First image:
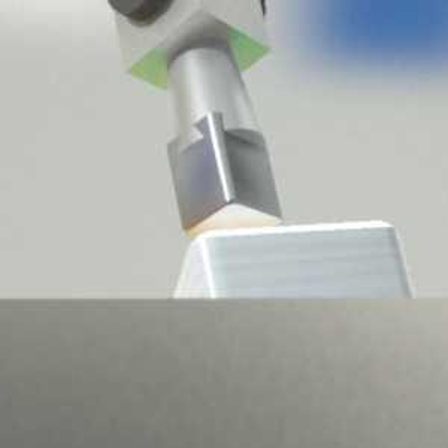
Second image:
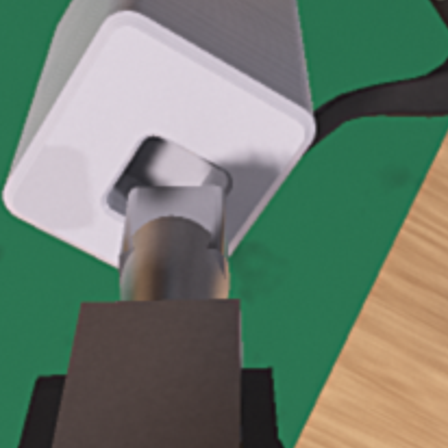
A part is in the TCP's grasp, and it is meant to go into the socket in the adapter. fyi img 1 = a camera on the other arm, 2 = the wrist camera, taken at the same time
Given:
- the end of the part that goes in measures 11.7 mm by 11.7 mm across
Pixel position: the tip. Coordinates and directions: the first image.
(233,227)

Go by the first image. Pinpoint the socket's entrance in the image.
(253,279)

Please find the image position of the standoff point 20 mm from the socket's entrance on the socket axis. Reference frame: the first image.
(229,163)

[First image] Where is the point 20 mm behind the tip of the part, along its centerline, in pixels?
(210,115)

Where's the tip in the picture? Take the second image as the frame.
(179,226)

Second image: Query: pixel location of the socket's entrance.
(166,193)

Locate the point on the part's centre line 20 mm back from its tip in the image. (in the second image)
(171,317)

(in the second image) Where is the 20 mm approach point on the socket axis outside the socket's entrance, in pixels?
(159,274)

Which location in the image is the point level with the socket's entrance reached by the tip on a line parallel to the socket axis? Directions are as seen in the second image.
(181,194)

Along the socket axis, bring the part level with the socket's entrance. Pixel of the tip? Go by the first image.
(244,278)

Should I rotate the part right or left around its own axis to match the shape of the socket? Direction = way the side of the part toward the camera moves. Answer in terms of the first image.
Left

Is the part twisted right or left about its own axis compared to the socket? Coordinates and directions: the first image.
Right

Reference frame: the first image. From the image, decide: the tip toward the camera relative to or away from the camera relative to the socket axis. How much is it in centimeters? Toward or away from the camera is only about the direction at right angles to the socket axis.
0.13 cm toward

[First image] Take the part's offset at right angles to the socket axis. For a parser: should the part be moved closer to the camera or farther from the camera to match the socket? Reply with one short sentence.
It should be moved farther from the camera.

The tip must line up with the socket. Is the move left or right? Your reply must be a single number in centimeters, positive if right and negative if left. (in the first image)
+0.14

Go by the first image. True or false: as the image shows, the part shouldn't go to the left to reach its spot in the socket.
True

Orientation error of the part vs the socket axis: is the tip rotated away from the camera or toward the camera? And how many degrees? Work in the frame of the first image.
1.2° toward

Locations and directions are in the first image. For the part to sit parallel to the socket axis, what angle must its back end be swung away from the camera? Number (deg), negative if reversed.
-1.2
